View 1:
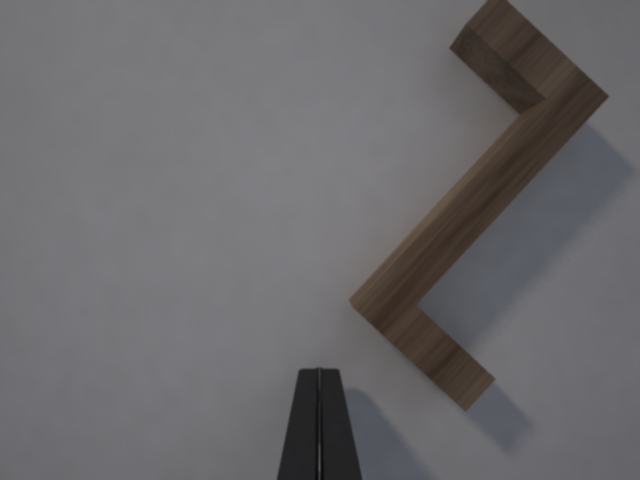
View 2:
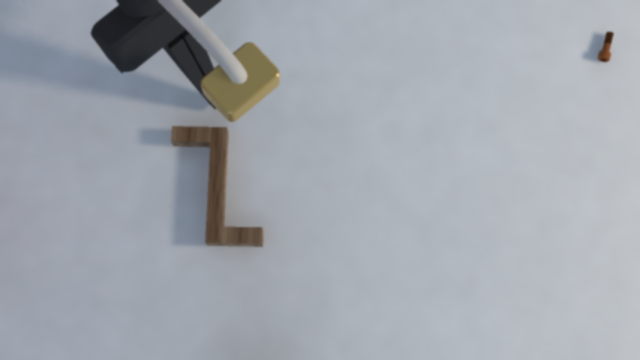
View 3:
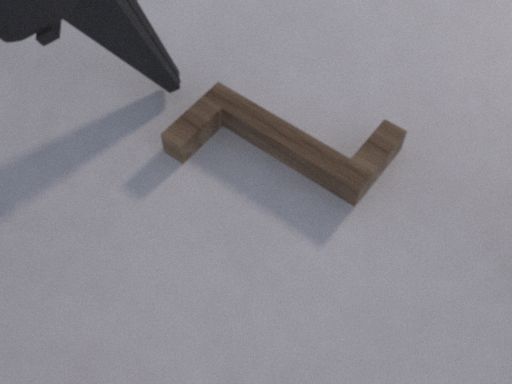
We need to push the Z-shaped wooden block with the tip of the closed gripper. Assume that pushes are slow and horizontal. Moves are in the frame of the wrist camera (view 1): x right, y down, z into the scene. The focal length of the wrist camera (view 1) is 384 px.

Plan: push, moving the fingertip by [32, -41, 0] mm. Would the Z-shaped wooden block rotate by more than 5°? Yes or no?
No
